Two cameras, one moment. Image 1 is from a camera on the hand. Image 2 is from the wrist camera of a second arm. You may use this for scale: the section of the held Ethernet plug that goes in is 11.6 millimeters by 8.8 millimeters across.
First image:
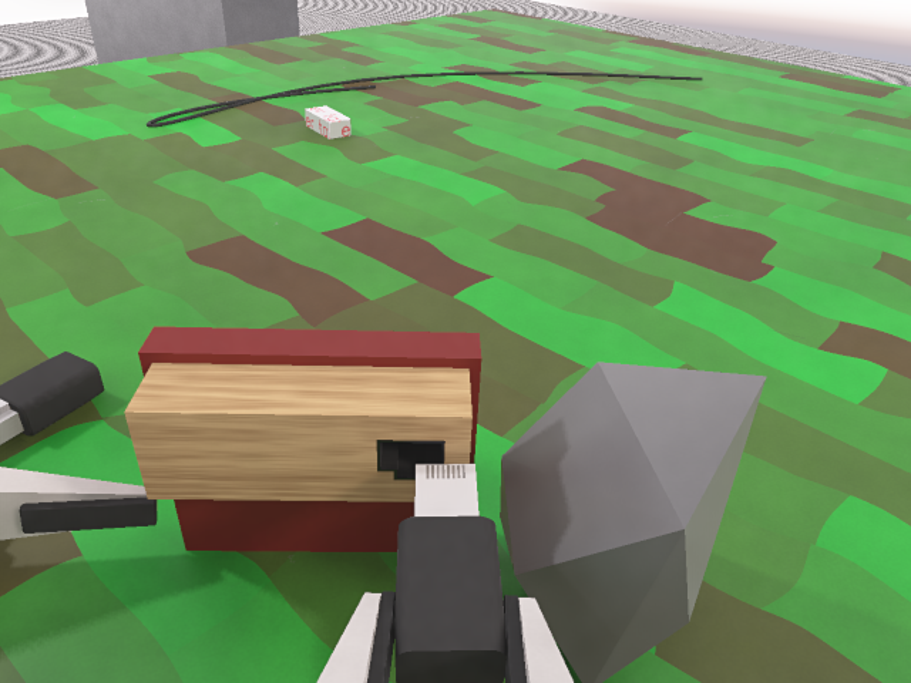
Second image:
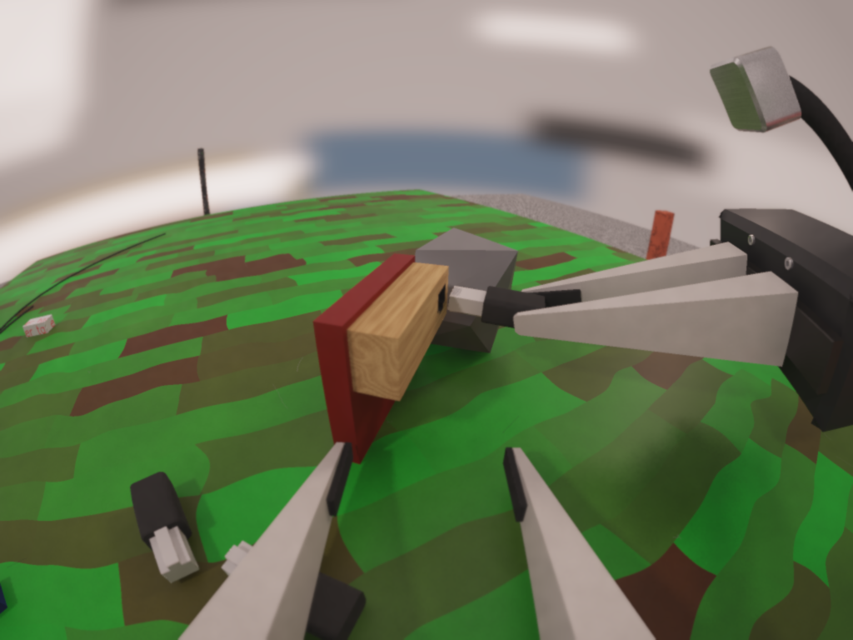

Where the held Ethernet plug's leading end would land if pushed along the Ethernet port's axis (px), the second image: [445, 296]
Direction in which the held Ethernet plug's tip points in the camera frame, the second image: [-0.97, -0.18, 0.19]
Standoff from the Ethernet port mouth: 3 mm
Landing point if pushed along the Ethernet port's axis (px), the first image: [445, 465]
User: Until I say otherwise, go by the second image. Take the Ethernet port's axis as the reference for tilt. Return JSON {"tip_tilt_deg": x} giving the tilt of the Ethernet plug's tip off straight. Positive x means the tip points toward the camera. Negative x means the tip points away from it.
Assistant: {"tip_tilt_deg": 2}
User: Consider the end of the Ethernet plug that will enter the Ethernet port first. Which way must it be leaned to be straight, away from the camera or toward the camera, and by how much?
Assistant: Away from the camera, 2°
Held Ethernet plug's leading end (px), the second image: [450, 297]
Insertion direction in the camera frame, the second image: [-0.97, -0.14, 0.22]
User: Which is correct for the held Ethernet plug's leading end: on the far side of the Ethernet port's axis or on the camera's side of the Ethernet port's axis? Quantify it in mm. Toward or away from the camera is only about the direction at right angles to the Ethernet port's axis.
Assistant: Far side, 7 mm
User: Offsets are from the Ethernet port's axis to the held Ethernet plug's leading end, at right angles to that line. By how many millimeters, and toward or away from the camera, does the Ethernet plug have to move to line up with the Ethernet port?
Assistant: 7 mm toward the camera.
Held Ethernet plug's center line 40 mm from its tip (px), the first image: [450, 667]
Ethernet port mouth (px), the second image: [441, 297]
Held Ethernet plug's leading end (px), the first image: [445, 475]
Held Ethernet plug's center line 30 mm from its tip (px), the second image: [518, 309]
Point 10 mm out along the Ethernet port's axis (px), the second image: [465, 300]
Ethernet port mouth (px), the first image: [410, 456]
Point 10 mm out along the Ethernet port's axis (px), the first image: [409, 492]
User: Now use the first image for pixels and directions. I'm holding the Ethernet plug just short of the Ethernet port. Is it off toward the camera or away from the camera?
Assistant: It's off away from the camera.
